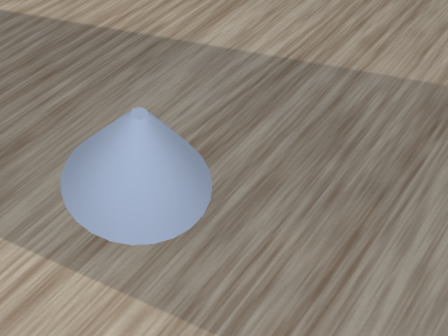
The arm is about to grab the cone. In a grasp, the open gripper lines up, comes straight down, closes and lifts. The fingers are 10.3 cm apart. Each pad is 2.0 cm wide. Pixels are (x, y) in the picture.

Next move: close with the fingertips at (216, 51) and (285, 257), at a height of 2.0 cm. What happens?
The fingers miss it, and close on air.
